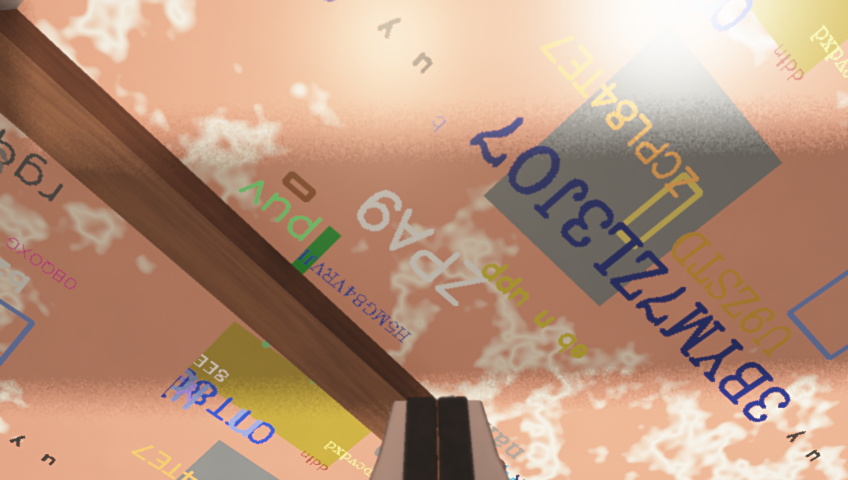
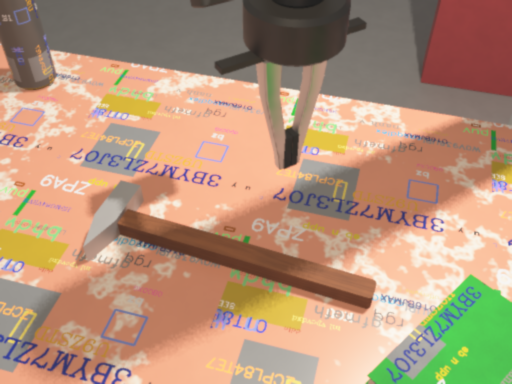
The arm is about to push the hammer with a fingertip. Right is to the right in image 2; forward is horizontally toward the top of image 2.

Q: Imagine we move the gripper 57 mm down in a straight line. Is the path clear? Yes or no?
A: Yes
